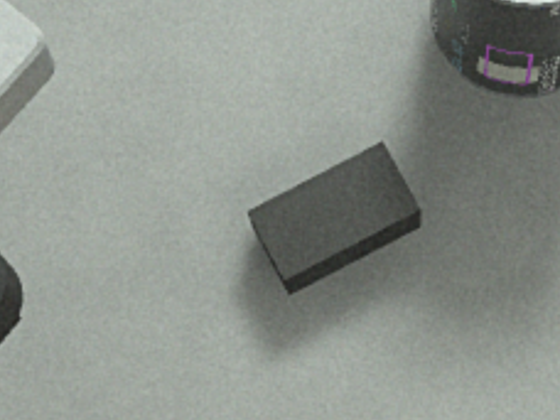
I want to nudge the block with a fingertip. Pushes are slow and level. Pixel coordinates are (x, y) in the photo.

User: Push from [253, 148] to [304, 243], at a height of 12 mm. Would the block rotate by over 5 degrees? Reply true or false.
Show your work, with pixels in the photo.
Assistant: In the photo, it goes mostly down.
The center of mass is at [335, 219].
The push's line passes left of the center of mass.
Pushing down, left of the center of mass, turns it counterclockwise.
Answer: true
